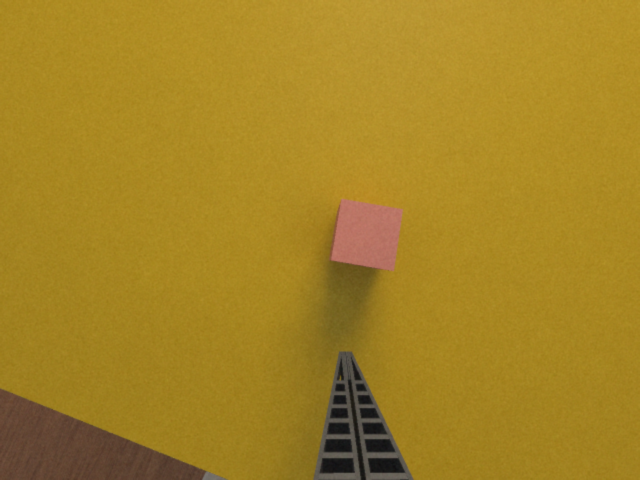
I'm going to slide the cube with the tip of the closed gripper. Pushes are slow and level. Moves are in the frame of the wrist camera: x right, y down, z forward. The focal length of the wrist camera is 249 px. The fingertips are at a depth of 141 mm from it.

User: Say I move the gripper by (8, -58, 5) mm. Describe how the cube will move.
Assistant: It slides along with almost no turn.

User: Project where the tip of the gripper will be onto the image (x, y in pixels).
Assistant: (358, 257)

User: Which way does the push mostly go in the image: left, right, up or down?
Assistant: up

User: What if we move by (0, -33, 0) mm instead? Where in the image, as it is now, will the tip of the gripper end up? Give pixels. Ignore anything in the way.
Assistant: (344, 301)
